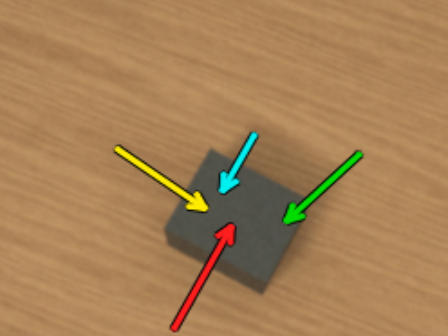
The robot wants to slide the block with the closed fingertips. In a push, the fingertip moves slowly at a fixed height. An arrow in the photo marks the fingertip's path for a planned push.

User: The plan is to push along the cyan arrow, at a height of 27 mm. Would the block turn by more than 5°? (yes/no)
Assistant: yes
